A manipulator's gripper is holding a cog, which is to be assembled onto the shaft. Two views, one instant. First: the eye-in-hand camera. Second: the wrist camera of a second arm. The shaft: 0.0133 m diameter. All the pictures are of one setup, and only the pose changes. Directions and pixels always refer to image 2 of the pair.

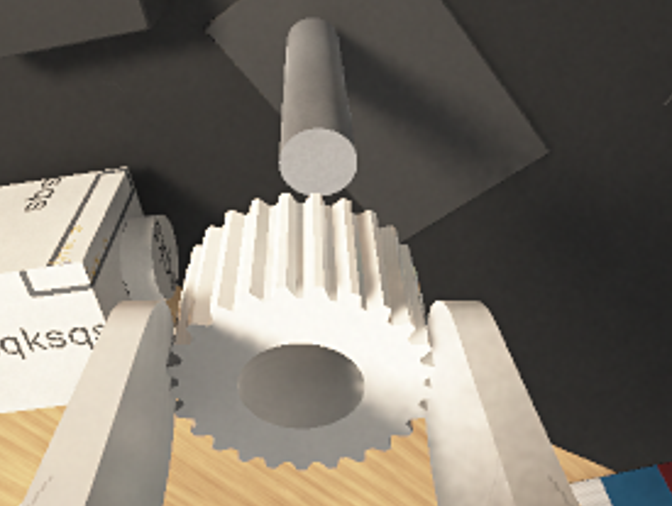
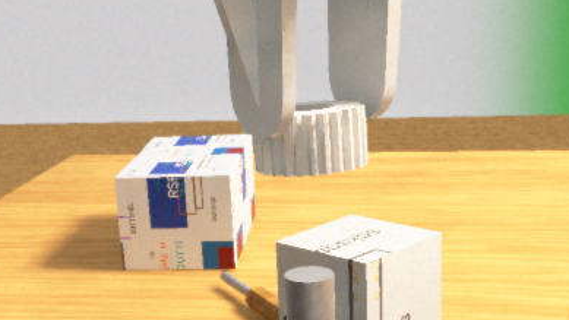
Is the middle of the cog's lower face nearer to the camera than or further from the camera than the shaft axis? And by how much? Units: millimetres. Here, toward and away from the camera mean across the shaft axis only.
2.6 mm further
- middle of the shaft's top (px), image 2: (309, 274)
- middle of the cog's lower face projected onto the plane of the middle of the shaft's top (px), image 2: (315, 270)

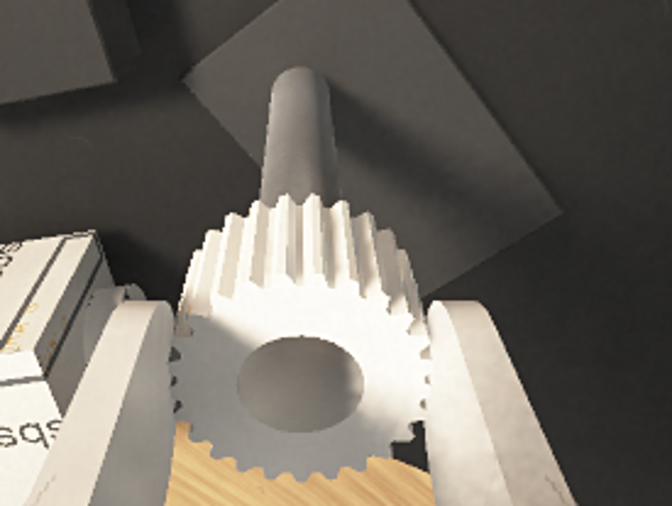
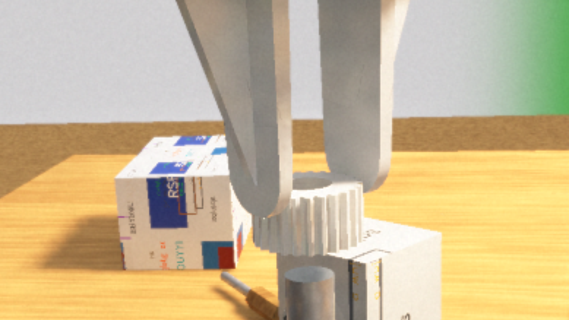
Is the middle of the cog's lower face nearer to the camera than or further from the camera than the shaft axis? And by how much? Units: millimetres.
0.0 mm
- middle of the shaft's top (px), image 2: (309, 274)
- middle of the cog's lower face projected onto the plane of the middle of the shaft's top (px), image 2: (309, 274)

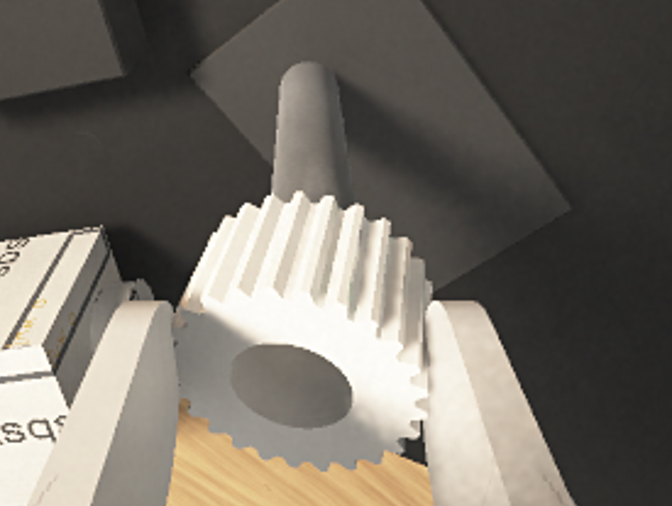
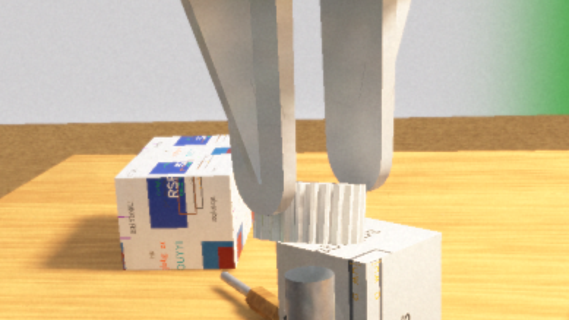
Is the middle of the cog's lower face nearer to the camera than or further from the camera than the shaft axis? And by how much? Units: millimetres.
0.1 mm further
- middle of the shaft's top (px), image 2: (309, 274)
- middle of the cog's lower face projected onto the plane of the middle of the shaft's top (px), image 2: (309, 274)

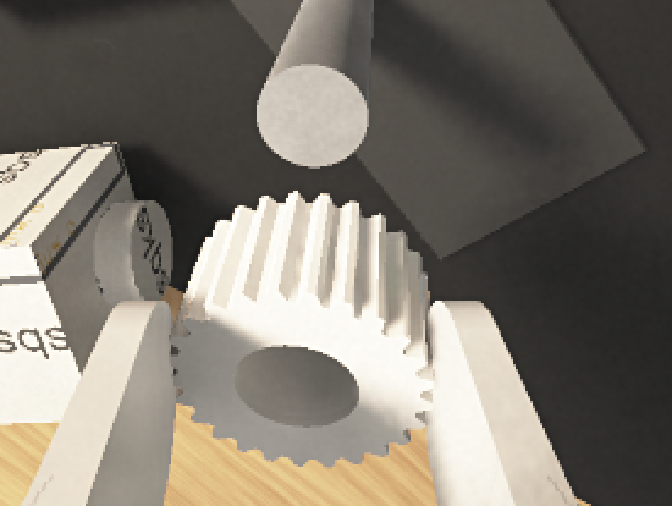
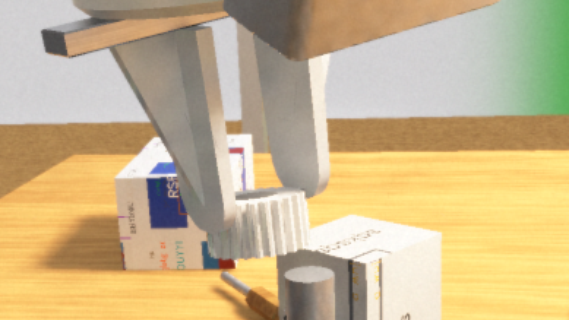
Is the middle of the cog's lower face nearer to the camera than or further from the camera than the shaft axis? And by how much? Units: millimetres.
17.9 mm further
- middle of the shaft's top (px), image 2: (309, 274)
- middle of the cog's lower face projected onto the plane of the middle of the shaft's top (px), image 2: (260, 255)

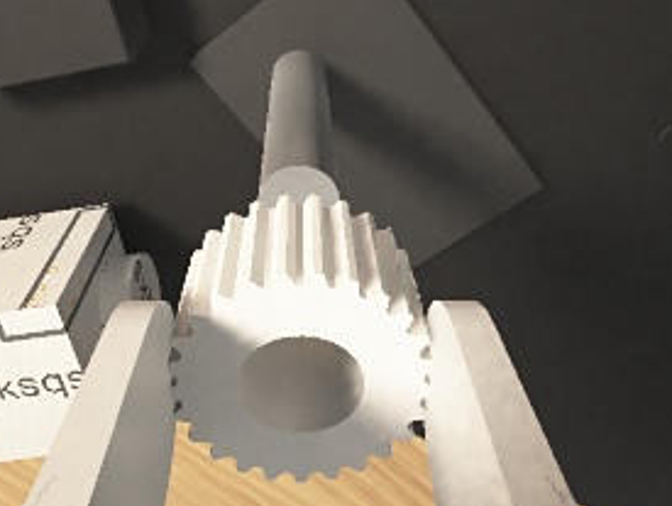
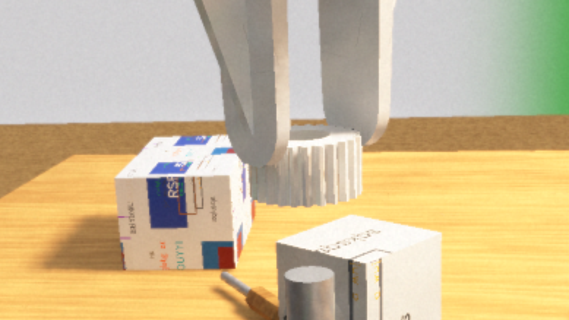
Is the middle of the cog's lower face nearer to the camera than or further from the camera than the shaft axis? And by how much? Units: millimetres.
0.1 mm nearer
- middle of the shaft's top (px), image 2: (309, 274)
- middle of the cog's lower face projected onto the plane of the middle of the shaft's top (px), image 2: (308, 274)

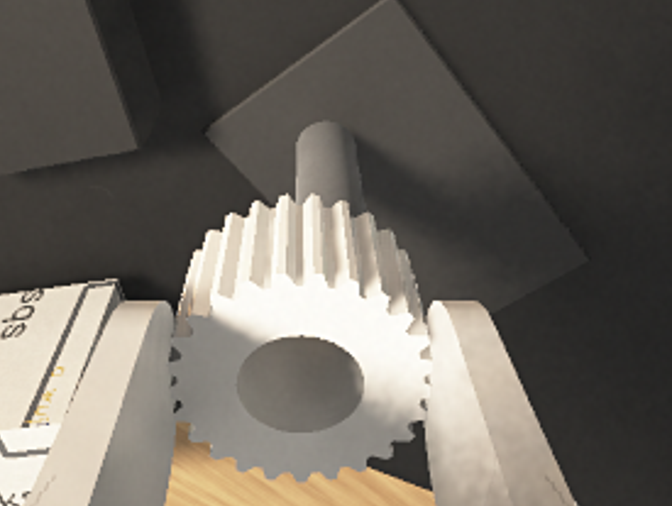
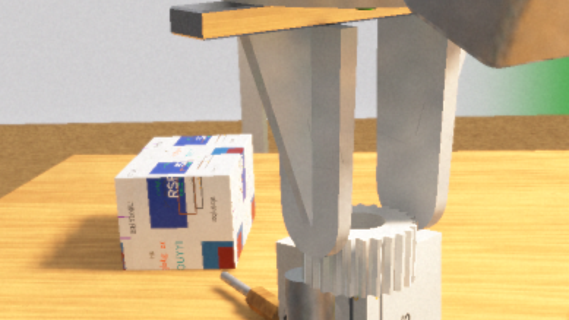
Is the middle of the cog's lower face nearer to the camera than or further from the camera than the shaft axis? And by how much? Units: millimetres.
6.7 mm nearer
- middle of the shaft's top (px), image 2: (309, 274)
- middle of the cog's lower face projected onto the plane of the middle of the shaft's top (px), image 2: (358, 281)
